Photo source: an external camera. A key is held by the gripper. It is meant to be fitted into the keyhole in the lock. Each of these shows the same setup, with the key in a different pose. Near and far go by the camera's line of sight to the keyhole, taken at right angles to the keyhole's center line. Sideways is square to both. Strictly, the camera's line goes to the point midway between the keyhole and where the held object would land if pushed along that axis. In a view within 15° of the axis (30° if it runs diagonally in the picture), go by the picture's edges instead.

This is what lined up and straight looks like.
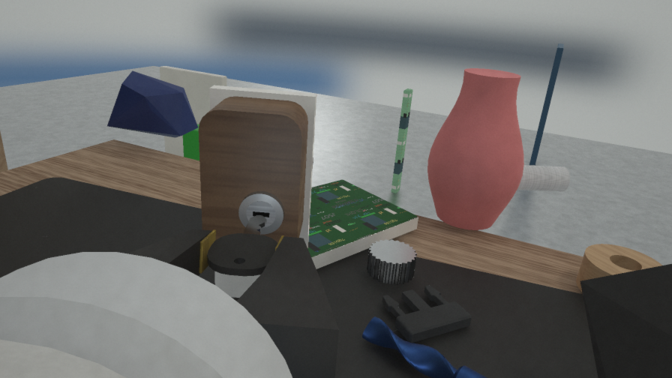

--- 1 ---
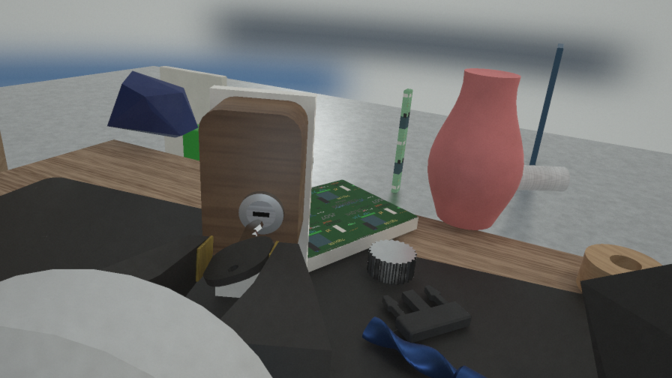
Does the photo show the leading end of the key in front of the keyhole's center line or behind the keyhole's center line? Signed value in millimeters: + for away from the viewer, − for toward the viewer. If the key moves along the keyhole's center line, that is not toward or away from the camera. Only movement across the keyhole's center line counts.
-1
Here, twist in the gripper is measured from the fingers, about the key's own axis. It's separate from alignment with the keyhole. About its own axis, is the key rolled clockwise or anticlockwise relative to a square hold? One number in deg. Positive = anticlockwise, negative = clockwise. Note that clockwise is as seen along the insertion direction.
23
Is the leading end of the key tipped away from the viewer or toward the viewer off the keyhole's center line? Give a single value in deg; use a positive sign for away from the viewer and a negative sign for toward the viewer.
0
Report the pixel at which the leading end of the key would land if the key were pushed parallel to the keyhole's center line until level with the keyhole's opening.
[261, 211]

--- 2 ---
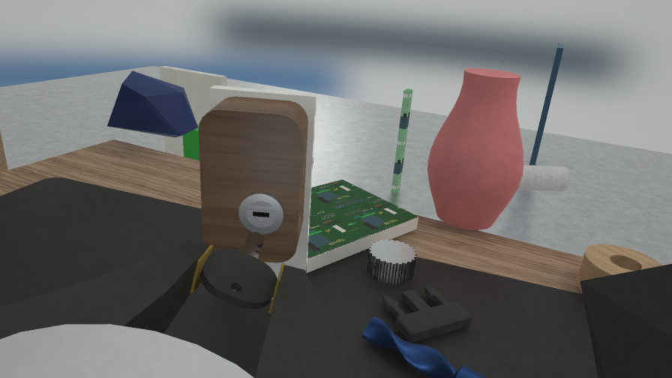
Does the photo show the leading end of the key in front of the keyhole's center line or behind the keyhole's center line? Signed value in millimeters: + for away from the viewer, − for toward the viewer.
-1
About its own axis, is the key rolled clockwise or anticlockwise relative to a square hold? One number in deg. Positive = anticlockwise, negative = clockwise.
-10
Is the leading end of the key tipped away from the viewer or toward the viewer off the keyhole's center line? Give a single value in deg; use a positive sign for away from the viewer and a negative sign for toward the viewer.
0
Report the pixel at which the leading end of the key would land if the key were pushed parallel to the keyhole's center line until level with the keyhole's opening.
[266, 213]

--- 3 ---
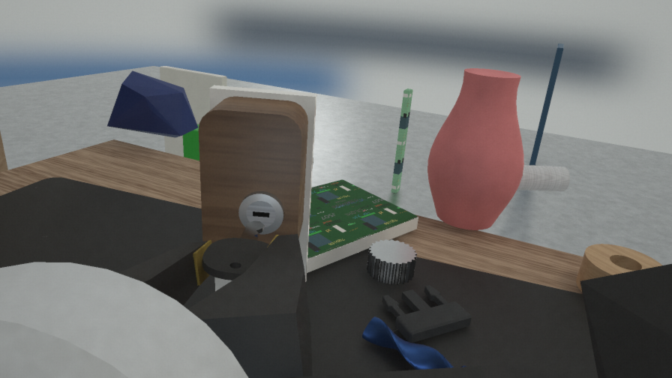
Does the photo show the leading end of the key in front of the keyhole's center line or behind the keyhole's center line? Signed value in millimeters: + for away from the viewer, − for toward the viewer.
0
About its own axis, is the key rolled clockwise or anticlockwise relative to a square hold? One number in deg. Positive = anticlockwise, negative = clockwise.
-13
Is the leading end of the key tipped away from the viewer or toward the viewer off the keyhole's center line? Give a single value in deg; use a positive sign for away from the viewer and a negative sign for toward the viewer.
2
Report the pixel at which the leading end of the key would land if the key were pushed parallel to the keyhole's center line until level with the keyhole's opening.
[261, 214]

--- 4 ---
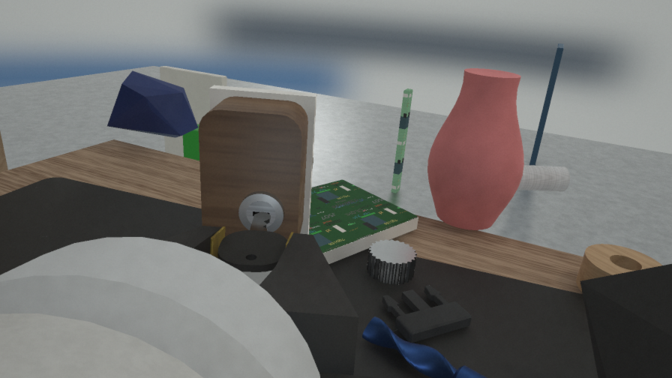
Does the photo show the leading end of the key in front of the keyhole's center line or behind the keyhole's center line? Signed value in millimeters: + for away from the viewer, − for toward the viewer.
-2
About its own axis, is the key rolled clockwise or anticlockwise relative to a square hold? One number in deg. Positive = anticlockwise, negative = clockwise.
0
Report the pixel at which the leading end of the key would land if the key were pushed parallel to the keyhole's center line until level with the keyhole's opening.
[264, 212]

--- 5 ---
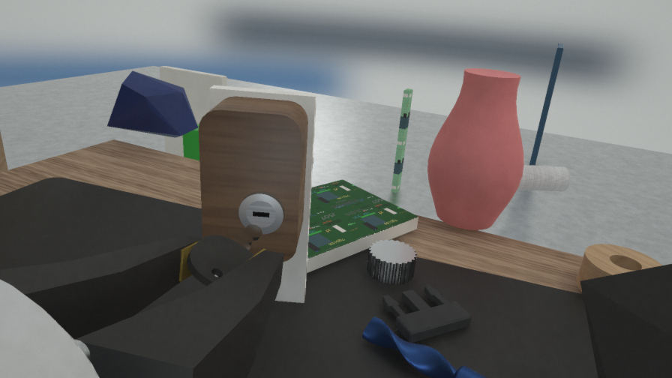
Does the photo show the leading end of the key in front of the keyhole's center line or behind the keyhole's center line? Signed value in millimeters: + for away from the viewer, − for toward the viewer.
1
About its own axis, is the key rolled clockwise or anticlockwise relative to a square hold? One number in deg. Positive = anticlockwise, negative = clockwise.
-27
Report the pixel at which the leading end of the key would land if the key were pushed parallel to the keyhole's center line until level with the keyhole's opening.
[262, 217]

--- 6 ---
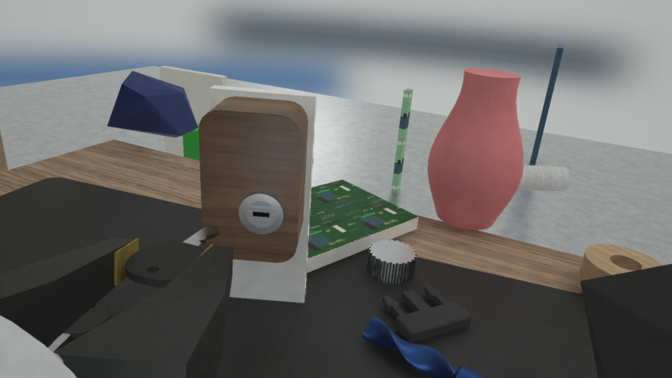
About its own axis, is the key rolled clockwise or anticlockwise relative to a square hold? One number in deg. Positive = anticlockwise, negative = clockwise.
0
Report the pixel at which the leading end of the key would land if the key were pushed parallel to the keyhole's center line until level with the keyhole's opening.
[225, 212]

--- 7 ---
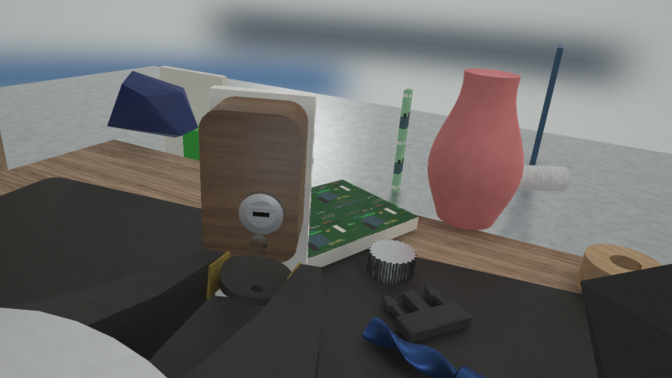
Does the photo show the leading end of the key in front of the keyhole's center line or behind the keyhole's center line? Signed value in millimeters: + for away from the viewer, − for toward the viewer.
1
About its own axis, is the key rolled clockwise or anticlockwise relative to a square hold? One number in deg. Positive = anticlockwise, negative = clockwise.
-10
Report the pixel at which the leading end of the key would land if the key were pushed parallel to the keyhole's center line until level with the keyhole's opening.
[266, 218]
